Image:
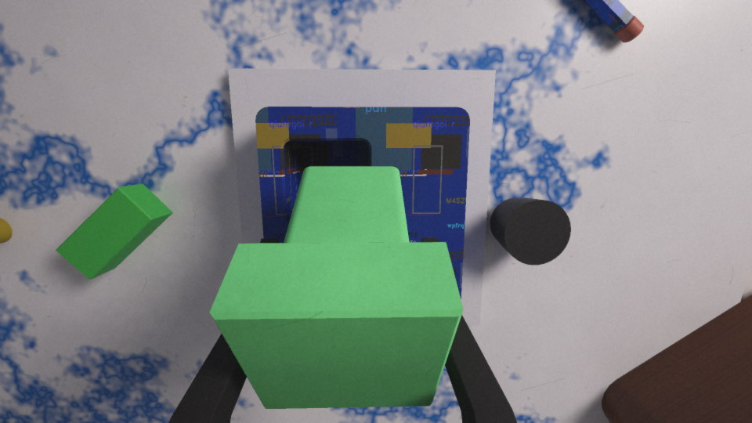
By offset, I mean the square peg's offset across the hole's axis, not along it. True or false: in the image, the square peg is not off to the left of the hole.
True
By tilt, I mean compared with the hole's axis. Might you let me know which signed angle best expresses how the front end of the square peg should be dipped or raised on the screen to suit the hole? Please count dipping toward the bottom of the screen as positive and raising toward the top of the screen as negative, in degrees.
+30°
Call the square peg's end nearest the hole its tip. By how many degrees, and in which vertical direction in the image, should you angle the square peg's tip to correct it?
30° down
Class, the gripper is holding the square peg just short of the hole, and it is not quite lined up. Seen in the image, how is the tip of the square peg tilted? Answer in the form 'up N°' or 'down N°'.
up 30°
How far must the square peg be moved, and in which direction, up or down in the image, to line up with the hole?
6.9 mm up
